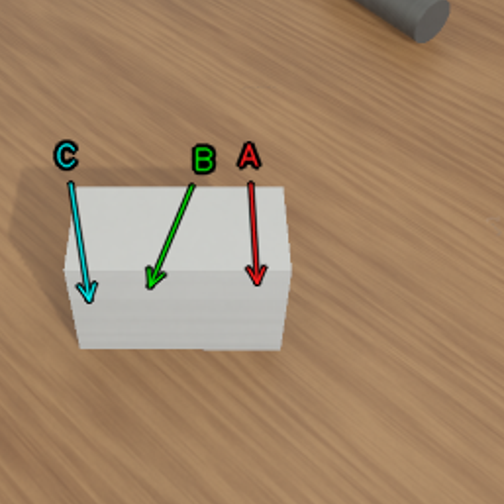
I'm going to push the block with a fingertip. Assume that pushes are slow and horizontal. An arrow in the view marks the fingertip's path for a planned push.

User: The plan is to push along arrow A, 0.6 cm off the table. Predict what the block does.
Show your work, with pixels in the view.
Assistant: The push goes from (250, 183) to (257, 283).
In the view, it goes mostly down.
The center of mass is at (179, 269). Projected to the push's height, it's at (180, 293).
The push's line passes right of the center of mass.
Pushing down, right of the center of mass, turns it clockwise.
Answer: It slides, and turns clockwise by about 25° (seen from above).
